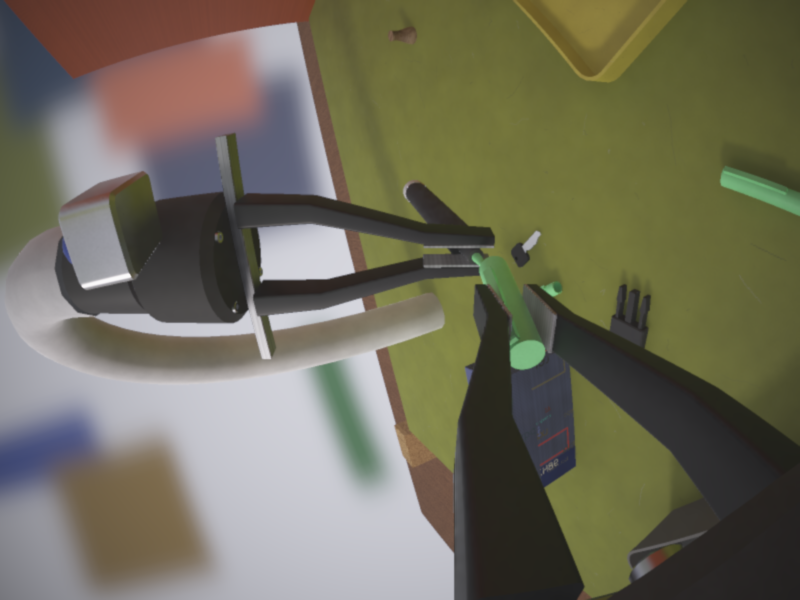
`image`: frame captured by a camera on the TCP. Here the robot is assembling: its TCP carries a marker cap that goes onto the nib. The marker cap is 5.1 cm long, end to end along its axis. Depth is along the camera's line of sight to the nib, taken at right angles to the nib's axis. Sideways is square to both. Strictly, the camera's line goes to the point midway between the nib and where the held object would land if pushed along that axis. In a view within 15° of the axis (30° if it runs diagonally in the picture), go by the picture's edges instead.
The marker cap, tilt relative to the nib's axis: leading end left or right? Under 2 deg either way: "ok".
right
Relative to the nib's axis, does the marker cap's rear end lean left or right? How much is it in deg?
left, 11 deg
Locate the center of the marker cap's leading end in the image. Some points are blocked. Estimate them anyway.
[493, 268]
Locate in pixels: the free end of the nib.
[484, 265]
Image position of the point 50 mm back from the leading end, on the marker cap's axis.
[525, 352]
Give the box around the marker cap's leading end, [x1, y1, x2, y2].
[479, 255, 507, 280]
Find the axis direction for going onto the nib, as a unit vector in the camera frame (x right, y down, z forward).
[-0.20, -0.49, 0.84]
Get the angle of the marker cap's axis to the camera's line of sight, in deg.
32 deg
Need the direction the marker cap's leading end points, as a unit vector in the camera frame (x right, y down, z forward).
[0.00, -0.56, 0.83]
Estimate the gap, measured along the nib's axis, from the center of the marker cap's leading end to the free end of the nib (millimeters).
5 mm
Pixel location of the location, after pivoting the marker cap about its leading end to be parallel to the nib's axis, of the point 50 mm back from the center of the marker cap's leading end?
[557, 340]
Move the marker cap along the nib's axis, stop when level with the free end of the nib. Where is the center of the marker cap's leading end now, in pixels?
[488, 262]
